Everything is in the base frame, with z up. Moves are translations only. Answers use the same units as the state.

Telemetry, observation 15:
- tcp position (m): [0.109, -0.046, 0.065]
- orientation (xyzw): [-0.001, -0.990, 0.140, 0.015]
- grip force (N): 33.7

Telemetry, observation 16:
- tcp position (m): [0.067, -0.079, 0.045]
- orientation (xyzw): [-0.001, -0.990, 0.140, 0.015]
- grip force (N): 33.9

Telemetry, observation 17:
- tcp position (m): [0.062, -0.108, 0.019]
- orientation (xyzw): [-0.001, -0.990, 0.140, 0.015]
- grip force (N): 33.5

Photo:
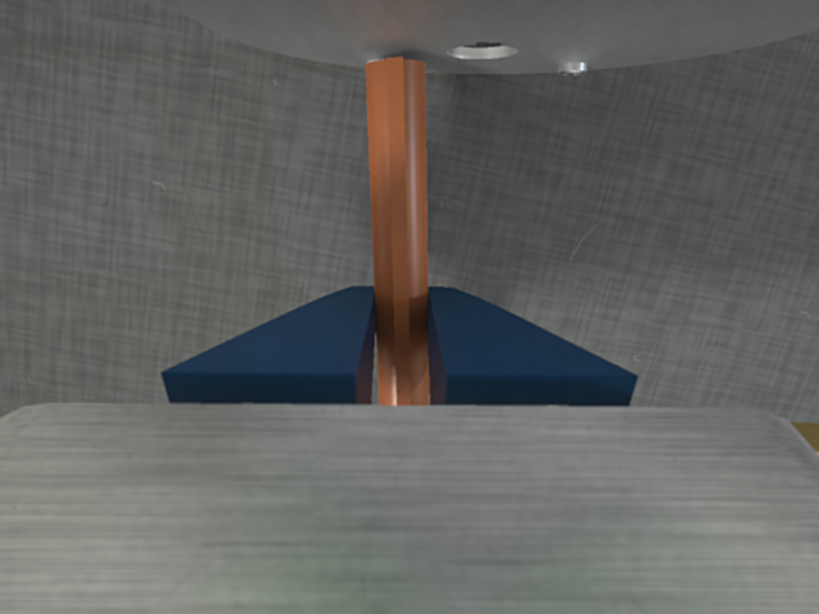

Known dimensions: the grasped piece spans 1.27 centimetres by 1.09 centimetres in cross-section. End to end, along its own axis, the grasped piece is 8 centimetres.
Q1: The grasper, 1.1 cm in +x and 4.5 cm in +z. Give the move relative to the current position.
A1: [0.011, 0.000, 0.045]

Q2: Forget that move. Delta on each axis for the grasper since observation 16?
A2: [-0.005, -0.029, -0.026]

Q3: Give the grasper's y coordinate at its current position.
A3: -0.108 m
